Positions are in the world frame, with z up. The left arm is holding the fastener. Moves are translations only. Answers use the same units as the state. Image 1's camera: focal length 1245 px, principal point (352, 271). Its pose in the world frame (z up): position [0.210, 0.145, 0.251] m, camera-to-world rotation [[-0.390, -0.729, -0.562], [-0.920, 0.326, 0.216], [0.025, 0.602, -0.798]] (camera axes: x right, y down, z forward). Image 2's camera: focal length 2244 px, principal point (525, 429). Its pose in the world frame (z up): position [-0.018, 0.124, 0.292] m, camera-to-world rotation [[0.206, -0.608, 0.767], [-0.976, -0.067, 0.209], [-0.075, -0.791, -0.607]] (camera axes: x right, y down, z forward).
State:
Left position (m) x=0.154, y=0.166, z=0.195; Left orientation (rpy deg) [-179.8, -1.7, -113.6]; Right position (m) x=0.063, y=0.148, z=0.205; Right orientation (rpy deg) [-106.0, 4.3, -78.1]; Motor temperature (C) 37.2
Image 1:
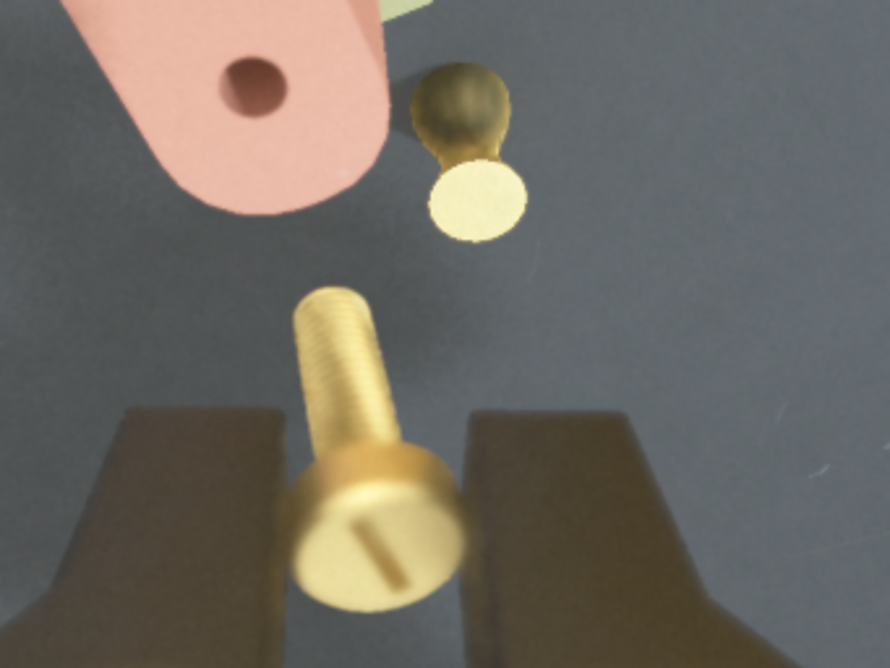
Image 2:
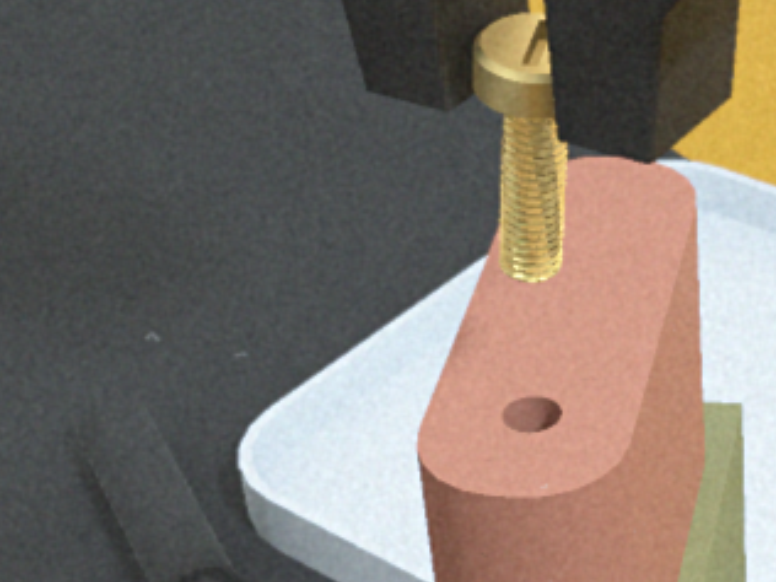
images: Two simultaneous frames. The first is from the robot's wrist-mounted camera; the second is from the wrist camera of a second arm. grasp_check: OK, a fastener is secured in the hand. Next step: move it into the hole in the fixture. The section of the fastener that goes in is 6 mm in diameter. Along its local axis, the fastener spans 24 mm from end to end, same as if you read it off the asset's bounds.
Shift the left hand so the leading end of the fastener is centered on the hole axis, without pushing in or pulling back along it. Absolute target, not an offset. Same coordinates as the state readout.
x=0.163, y=0.170, z=0.195
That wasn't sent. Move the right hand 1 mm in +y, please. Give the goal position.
x=0.063, y=0.149, z=0.205
